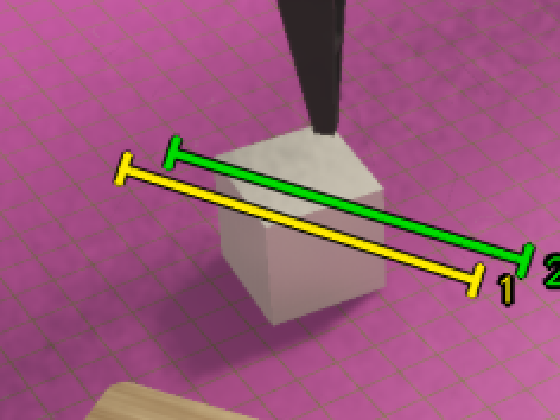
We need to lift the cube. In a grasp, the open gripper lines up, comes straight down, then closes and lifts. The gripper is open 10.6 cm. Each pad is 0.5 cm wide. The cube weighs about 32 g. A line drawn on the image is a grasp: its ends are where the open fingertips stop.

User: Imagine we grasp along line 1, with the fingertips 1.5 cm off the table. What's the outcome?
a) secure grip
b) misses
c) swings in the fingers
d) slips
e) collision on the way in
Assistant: a
